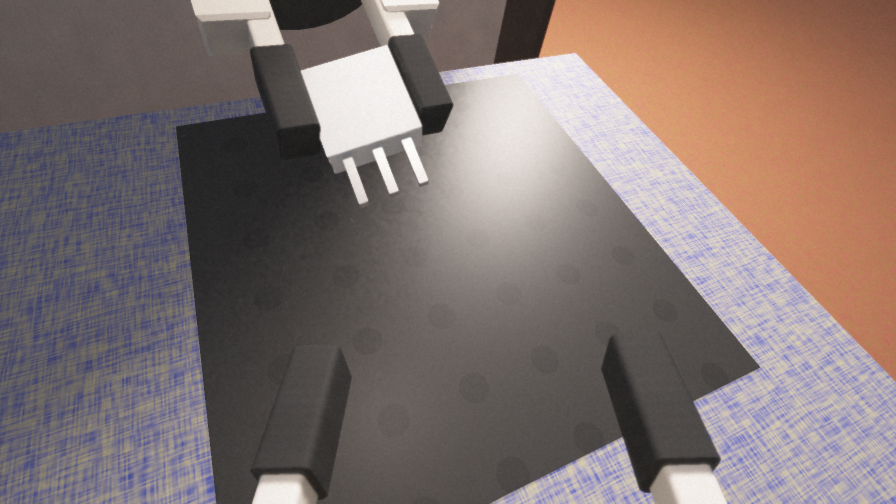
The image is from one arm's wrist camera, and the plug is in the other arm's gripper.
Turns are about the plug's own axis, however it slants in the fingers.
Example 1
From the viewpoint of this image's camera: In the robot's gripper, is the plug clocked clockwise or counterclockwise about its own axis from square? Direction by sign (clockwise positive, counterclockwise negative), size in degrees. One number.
-15

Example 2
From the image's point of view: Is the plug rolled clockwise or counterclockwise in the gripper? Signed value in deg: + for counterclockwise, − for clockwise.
15

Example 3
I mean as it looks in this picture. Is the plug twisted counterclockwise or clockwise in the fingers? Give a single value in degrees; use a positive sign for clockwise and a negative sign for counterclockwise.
-15

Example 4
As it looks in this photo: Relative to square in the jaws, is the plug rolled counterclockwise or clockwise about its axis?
Counterclockwise
